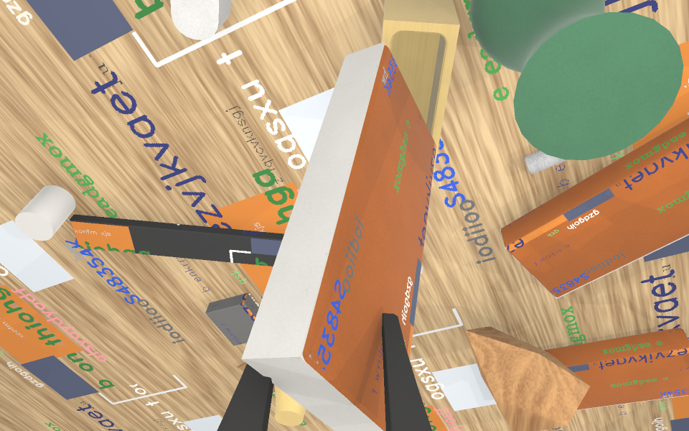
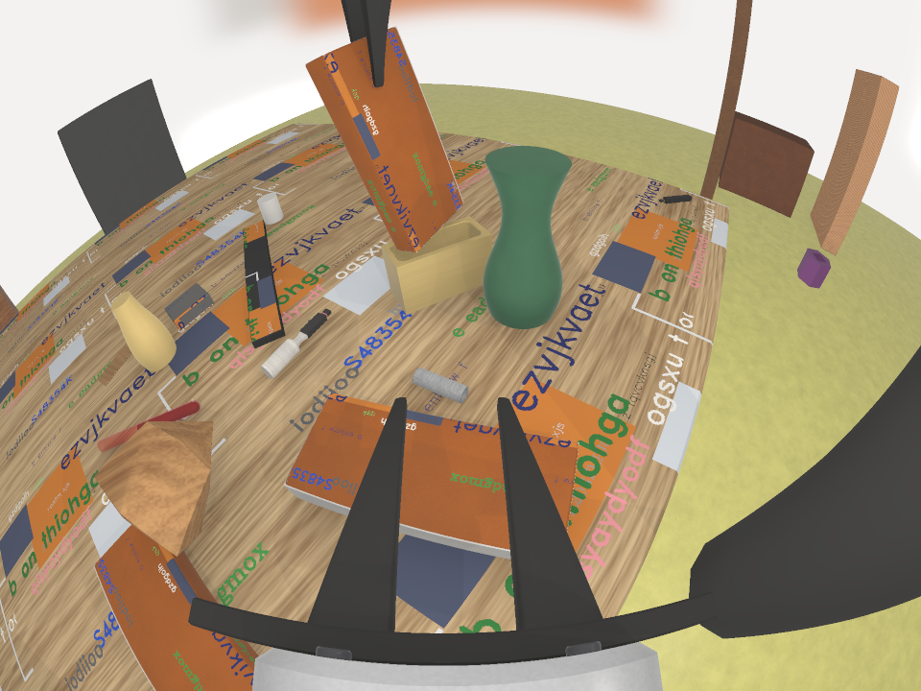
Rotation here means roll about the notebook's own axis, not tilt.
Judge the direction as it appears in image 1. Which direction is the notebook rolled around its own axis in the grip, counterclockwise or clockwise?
counterclockwise
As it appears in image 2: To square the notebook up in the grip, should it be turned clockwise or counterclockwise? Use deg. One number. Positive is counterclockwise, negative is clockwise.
-31
